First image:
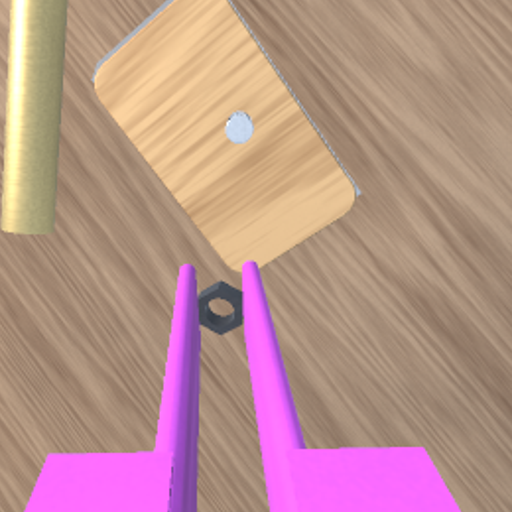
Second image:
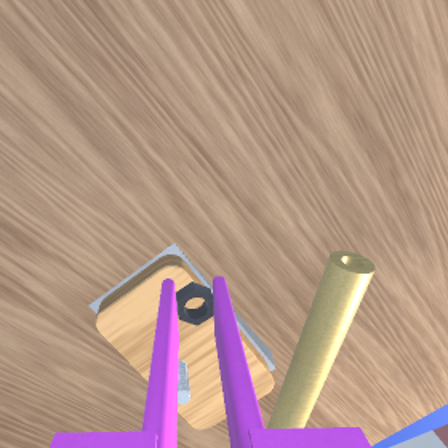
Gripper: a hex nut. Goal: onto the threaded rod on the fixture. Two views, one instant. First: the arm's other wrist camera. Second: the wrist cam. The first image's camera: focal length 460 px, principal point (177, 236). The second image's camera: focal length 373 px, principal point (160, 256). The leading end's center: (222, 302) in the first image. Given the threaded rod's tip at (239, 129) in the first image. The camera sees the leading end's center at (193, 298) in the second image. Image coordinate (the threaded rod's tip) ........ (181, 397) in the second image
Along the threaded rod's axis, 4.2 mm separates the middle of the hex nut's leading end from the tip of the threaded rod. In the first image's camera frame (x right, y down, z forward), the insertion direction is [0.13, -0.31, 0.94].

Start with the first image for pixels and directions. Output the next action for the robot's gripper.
Tilt the hex nut's rear end 5.2 degrees right, pivoting on its leading end. Move the hex nut 1.2 mm right and 38.0 mm to the near side. Then guide it straight on.
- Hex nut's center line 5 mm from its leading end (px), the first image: (219, 312)
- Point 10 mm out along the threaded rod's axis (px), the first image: (239, 134)
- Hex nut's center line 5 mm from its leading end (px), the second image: (196, 308)
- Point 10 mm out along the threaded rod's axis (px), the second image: (183, 421)
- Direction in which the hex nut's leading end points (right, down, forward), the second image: [-0.10, -0.38, 0.92]
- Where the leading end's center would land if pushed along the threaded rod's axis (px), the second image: (191, 292)
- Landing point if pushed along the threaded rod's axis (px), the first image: (223, 294)
